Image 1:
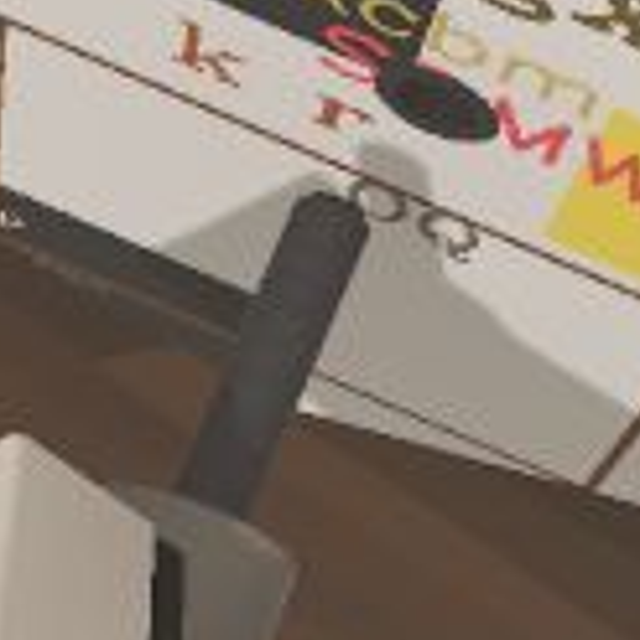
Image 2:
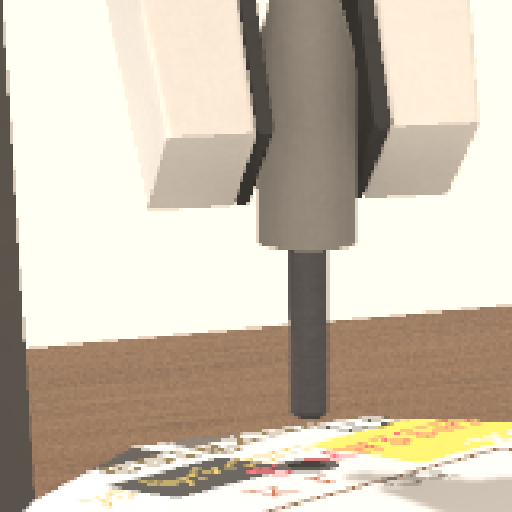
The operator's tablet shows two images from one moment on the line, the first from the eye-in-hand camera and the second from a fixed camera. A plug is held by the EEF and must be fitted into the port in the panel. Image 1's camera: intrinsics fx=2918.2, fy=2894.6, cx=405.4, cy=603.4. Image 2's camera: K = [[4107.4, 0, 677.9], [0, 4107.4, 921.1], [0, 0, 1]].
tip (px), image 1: x=337, y=206
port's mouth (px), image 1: x=436, y=104
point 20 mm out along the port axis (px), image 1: x=281, y=459
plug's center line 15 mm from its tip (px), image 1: x=222, y=476
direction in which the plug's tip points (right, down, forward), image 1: [0.36, -0.90, 0.26]
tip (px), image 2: x=309, y=416
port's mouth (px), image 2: x=307, y=465
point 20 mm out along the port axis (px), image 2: x=299, y=274
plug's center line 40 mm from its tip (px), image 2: x=305, y=22
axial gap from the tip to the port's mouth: 5.9 mm
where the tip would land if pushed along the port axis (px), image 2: x=311, y=472
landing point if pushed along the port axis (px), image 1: x=381, y=106
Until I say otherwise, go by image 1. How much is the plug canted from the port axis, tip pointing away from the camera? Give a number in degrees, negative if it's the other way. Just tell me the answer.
-2
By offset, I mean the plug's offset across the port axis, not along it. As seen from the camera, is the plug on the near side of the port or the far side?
far
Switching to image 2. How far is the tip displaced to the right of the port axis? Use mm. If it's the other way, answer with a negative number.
+0.4
